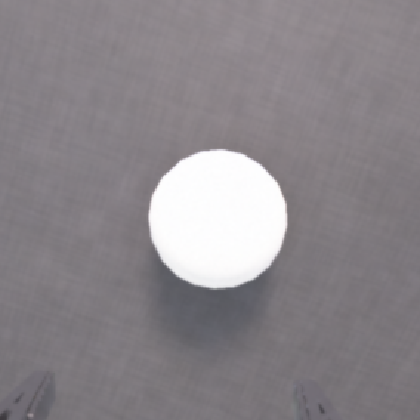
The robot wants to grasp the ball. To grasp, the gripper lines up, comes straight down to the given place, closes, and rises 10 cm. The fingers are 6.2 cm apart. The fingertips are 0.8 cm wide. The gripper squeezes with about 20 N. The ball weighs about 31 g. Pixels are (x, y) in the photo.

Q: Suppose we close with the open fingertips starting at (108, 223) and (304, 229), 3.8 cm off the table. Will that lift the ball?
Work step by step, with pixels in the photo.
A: Way in: clear.
The fingers overlap it by 0.8 cm from their tips.
They meet a corner or a slope.
That's too steep for friction to hold.
Answer: No
